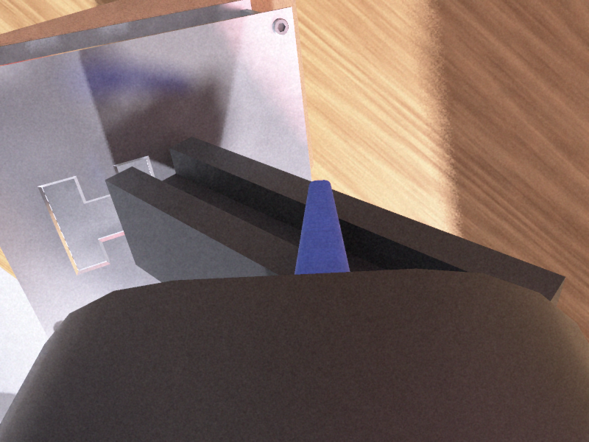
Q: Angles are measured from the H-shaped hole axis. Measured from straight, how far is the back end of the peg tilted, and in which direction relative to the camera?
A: 5.9°, away from the camera

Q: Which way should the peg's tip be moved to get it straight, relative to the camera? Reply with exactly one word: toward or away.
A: away

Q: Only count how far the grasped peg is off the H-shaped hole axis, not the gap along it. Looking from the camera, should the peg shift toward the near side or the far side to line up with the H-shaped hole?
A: Far side

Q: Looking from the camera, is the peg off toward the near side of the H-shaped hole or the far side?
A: Near side

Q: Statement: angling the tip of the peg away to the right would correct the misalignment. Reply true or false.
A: true

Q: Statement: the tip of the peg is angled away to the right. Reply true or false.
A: false
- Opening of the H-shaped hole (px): (111,216)
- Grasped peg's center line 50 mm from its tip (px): (266,254)
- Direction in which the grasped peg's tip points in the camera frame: [-0.74, -0.34, 0.58]
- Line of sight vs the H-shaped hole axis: 25.9 degrees
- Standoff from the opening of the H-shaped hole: 10 mm
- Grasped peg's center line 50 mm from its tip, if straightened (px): (203,275)
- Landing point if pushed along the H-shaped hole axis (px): (158,189)
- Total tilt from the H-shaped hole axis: 23.4 degrees
